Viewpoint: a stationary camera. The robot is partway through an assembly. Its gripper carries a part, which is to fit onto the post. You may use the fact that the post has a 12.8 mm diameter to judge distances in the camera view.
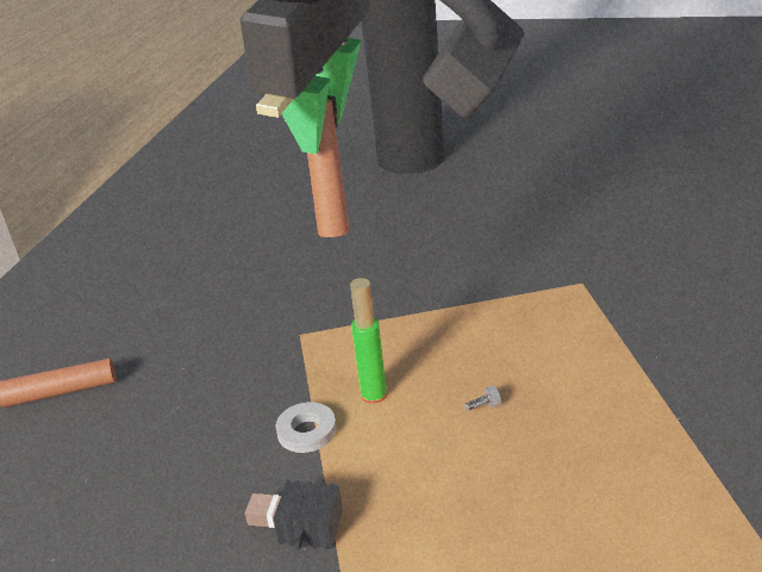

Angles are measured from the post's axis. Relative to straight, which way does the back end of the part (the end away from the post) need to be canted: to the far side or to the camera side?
Camera side
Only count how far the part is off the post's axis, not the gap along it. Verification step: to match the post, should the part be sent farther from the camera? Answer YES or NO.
NO
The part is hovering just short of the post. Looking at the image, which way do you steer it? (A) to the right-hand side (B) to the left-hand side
A
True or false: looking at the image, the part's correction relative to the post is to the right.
True
